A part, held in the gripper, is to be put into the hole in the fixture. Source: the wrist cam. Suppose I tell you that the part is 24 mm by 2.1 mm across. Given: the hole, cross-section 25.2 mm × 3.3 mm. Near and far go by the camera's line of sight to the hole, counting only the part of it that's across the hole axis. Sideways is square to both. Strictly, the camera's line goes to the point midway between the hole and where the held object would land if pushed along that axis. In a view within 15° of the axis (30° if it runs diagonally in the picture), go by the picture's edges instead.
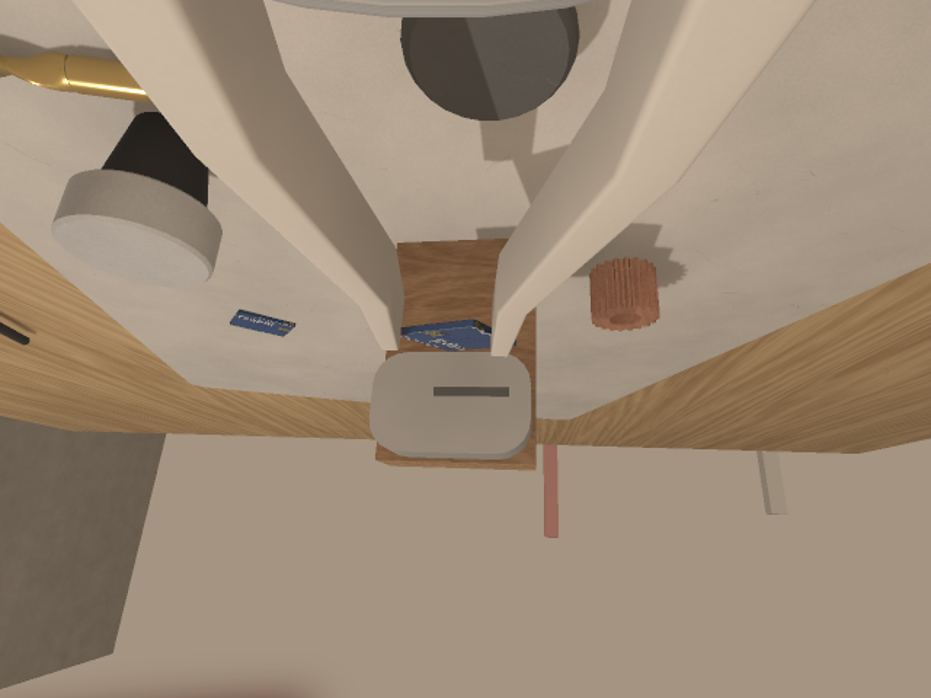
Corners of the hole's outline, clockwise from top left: [433, 386], [509, 387], [508, 396], [433, 396]
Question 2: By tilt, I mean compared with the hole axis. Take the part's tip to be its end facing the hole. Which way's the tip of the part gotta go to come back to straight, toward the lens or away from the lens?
Toward
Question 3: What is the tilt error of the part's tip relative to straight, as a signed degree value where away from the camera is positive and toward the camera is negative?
+2°
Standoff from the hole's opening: 7.9 mm
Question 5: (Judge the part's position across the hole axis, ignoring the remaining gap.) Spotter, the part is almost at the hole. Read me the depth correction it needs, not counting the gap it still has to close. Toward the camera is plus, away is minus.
+10.5 mm
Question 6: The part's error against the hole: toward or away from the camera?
Away
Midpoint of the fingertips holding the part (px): [446, 325]
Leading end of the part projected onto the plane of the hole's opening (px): [484, 353]
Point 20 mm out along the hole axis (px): [461, 374]
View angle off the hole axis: 17°
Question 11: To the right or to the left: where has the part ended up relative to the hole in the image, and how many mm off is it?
To the right, 9.1 mm
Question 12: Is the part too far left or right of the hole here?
right
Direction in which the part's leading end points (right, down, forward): [0.43, 0.15, 0.89]
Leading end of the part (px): [481, 345]
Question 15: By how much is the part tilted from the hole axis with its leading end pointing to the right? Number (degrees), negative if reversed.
20
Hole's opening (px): [470, 391]
